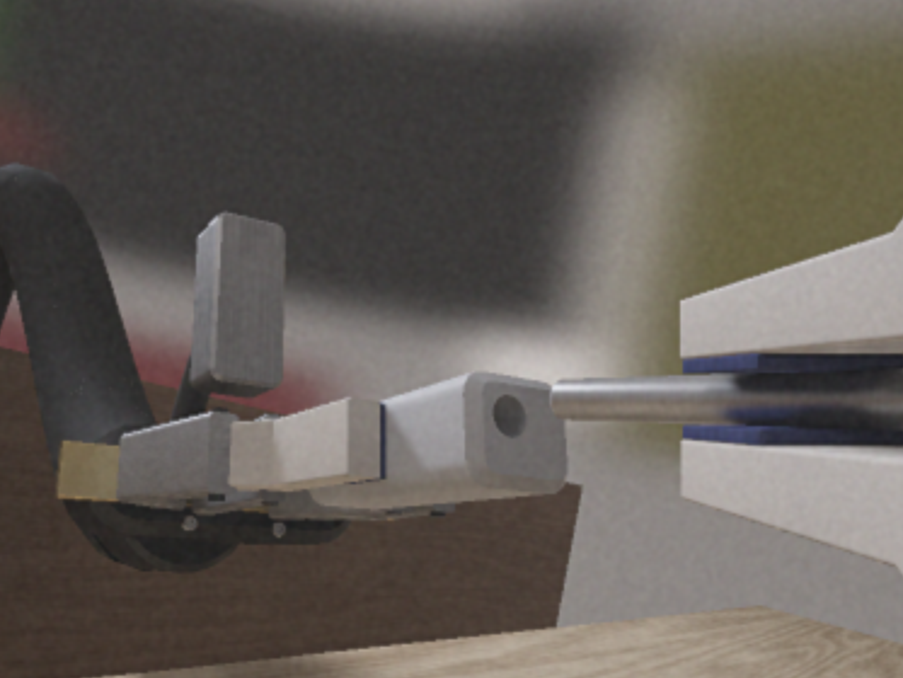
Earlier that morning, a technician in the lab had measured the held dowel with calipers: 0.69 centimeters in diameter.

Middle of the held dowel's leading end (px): (559, 399)
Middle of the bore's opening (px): (509, 416)
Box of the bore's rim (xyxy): [492, 394, 526, 437]
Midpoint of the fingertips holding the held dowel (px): (743, 399)
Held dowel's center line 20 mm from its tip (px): (683, 399)
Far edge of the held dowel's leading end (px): (569, 397)
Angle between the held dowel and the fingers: 29°
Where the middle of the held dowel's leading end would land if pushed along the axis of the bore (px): (492, 415)
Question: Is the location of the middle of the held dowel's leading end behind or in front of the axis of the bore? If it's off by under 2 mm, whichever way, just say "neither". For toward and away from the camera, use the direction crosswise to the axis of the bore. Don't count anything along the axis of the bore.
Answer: In front
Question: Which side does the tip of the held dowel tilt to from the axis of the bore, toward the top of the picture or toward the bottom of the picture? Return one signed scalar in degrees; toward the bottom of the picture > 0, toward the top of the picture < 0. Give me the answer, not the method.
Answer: -11
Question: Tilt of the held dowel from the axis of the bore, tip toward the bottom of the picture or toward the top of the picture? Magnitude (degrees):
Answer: 11° up
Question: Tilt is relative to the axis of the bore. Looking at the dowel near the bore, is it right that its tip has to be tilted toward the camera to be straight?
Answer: No
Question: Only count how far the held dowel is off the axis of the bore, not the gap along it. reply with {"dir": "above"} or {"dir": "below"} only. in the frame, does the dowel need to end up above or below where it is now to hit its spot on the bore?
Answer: {"dir": "below"}
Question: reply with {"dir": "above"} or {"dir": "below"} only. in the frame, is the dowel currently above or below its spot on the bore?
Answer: {"dir": "above"}
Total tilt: 12°
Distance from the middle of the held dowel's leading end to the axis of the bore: 4.1 mm
